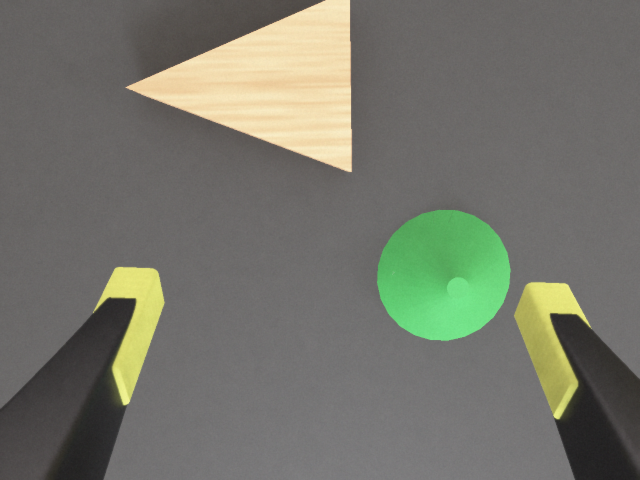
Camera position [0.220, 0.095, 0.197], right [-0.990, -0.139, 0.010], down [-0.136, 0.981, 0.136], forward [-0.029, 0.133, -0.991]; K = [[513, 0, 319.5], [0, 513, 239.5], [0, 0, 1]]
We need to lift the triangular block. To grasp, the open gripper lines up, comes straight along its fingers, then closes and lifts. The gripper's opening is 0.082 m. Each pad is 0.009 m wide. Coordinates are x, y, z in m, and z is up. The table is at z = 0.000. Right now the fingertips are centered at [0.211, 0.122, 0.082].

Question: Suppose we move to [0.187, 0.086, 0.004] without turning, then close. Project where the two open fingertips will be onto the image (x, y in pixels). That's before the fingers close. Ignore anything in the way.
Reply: [297, 153] and [516, 161]

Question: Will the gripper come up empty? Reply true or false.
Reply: true
